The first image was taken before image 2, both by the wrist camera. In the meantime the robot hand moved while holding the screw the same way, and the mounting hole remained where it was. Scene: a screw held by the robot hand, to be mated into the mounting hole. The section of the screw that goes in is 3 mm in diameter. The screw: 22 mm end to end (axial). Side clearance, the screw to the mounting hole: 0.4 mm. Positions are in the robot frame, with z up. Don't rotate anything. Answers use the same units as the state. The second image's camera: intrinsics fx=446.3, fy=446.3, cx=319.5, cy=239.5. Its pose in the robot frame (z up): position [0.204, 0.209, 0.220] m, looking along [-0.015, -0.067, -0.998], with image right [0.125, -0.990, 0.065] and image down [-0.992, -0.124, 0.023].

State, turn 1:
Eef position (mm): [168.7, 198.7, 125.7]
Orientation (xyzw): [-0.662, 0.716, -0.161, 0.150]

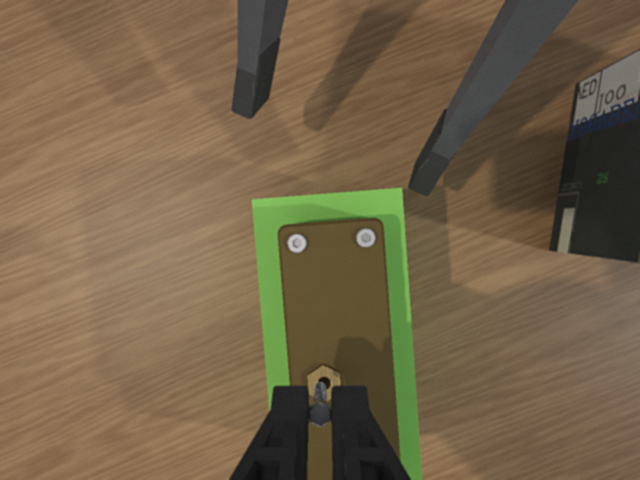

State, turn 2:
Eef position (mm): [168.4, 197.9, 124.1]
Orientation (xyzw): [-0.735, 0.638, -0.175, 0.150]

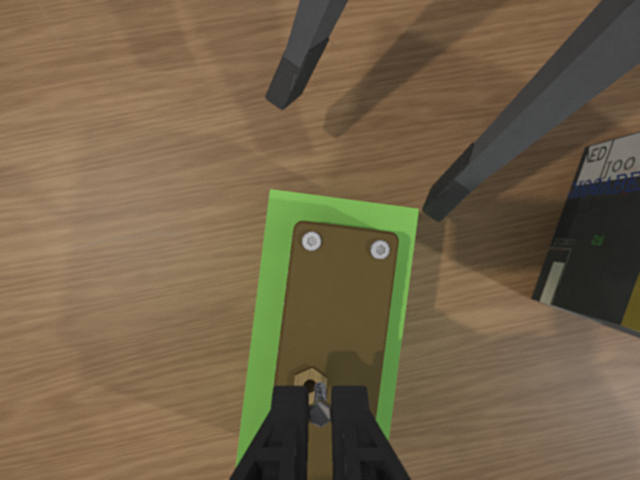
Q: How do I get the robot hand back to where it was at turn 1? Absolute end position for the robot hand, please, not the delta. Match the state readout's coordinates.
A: [168.7, 198.7, 125.7]
